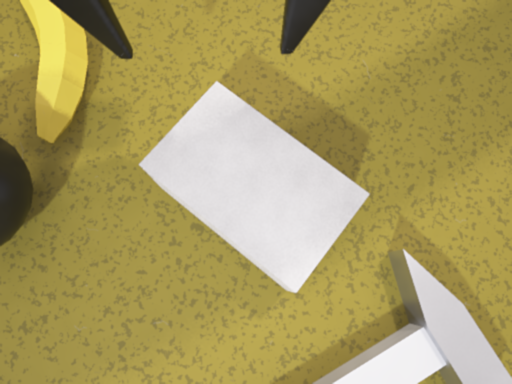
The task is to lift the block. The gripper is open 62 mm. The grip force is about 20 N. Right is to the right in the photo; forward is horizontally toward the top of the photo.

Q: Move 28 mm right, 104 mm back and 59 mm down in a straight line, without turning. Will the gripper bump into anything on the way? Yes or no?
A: Yes
